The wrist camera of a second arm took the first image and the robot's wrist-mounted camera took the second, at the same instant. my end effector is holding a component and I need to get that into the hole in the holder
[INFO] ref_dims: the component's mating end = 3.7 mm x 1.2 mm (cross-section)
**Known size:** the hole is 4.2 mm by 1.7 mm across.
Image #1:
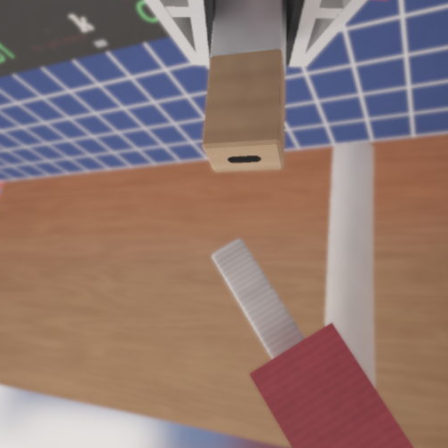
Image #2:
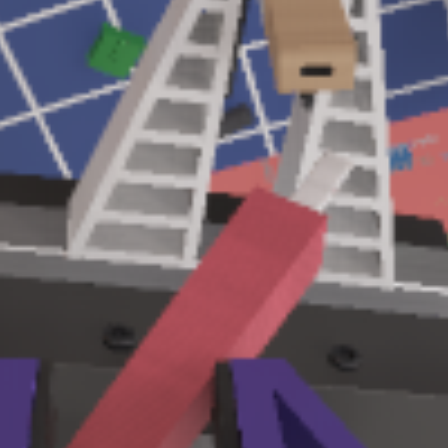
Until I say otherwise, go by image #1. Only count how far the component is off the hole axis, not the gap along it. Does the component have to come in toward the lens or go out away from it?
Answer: out

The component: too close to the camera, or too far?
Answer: Too close

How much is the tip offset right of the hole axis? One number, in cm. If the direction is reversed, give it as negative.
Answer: -0.15

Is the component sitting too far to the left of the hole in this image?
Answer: Yes

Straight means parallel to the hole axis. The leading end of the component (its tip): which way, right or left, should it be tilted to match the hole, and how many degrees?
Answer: Right, 33°

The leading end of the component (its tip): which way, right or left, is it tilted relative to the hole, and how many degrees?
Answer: Left, 33°

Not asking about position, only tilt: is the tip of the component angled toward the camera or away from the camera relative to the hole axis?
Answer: away

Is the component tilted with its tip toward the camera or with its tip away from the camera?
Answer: It's tilted 9° with its tip away from the camera.

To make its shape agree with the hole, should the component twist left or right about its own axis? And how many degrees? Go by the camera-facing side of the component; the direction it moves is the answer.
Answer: 3° left
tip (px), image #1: (226, 247)
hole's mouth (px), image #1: (244, 159)
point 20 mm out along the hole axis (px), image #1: (235, 325)
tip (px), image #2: (339, 158)
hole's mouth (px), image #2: (316, 70)
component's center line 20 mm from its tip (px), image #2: (255, 274)
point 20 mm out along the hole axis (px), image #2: (344, 182)
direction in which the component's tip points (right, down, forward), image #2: [0.53, -0.71, 0.46]
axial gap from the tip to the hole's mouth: 1.24 cm
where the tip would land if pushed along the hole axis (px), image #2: (322, 91)
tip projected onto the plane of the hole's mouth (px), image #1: (232, 146)
